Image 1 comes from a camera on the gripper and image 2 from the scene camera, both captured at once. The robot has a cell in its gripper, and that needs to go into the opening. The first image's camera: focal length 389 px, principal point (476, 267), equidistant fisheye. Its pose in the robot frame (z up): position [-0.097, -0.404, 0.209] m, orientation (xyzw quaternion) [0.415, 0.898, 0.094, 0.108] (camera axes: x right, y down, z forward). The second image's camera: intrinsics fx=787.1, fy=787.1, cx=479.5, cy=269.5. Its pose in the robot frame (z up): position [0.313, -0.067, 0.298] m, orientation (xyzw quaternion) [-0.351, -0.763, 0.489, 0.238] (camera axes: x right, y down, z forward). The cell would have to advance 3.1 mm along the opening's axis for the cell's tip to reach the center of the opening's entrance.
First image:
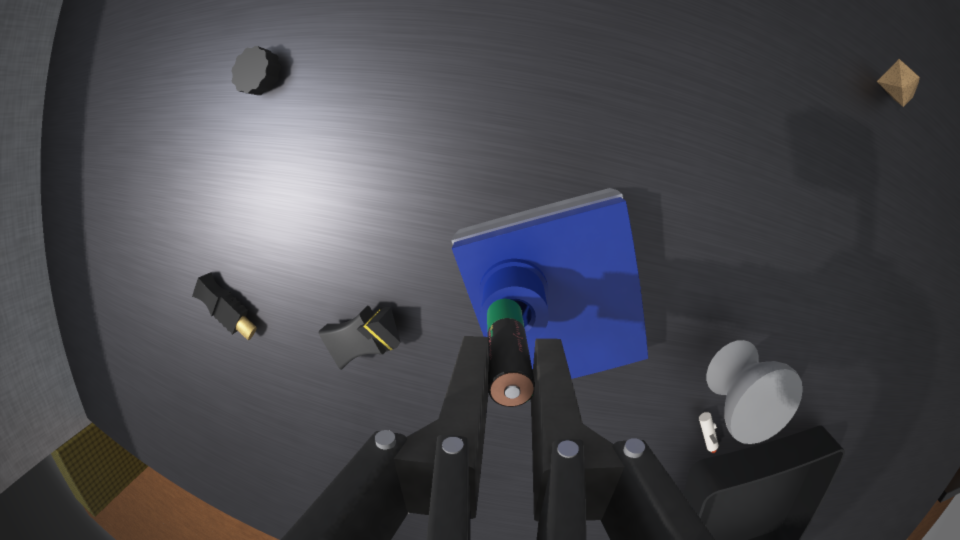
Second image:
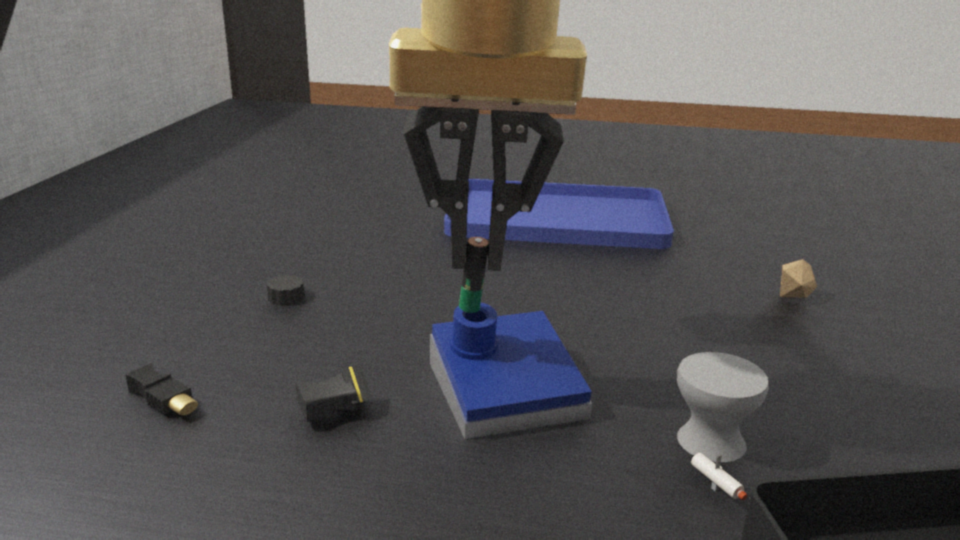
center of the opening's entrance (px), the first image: (514, 317)
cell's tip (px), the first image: (504, 313)
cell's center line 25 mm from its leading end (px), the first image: (507, 346)
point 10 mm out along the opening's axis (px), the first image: (514, 330)
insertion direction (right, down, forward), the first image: [0.07, -0.39, 0.92]
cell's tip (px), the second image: (469, 307)
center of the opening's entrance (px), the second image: (475, 314)
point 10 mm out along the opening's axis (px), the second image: (476, 302)
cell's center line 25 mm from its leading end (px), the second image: (473, 275)
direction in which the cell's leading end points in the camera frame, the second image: [-0.12, 0.86, 0.50]
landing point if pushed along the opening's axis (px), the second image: (469, 310)
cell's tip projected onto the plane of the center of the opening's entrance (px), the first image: (504, 310)
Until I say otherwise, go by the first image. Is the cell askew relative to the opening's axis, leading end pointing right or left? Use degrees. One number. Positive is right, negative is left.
-3.3
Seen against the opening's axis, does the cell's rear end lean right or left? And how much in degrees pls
3.3° right
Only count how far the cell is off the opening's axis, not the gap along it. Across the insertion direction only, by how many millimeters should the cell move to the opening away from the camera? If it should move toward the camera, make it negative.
+3.6 mm
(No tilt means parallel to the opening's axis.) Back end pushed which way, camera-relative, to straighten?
Away from the camera.
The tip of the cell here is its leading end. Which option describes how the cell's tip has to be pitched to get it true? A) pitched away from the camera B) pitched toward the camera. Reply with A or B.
B
